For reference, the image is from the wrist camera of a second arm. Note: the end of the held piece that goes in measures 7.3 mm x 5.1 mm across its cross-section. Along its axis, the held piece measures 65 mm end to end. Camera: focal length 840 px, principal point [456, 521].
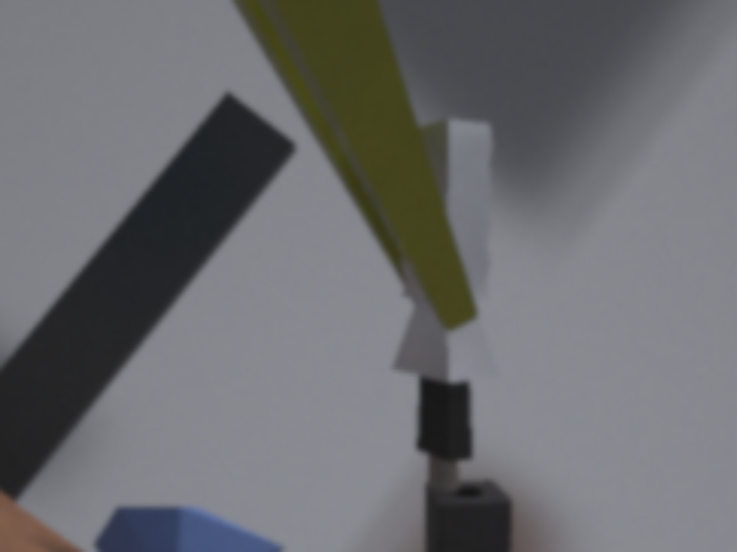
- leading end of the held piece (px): [443, 486]

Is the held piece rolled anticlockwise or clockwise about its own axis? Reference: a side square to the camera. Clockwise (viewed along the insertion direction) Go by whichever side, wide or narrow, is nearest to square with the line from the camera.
anticlockwise
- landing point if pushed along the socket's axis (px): [443, 492]

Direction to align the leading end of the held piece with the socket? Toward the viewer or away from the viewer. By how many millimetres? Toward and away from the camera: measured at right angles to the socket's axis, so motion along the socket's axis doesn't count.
Hard to tell from this view: probably between 8.0 mm toward and 2.0 mm away. I'd look again from closer, or from another side.
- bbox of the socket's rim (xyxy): [450, 486, 483, 497]

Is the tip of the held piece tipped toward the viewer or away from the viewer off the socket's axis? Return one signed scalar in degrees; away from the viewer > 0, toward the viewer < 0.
0
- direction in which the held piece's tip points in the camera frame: [-0.01, 0.96, 0.30]
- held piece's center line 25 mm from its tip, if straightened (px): [444, 357]
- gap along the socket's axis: 1.1 mm
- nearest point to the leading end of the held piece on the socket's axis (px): [467, 486]

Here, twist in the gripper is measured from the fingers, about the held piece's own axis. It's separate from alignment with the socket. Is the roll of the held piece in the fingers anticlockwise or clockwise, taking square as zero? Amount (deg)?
Hard to tell from this view: probably between 1 degree clockwise and 37 degrees anticlockwise. I'd look again from closer, or from another side.
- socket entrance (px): [467, 491]

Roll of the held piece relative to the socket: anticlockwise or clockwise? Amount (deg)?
Unclear from this view: probably between 14 degrees anticlockwise and 52 degrees anticlockwise. A closer look or another angle would help.
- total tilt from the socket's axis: 0 degrees
